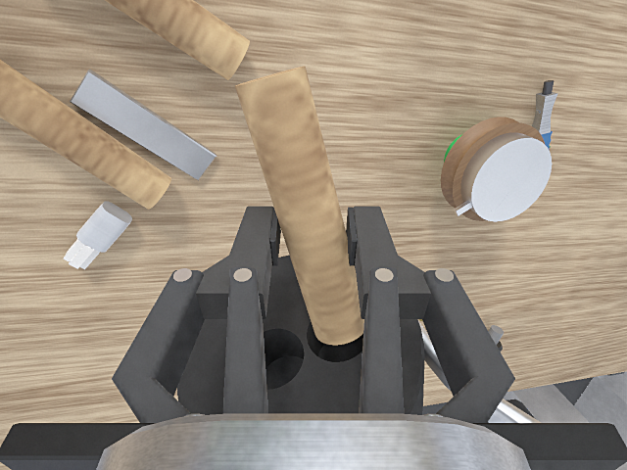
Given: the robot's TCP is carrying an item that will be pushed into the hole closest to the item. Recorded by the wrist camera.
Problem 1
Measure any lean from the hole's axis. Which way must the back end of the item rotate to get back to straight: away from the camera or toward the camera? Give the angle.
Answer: Toward the camera, 19.8°
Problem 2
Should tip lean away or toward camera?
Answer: away
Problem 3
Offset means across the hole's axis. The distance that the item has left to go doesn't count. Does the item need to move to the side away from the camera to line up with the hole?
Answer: Yes
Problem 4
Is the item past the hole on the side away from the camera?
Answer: No
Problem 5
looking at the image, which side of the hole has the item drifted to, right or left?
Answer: right
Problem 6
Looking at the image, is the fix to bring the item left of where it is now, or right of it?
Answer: The fix is to bring it left.
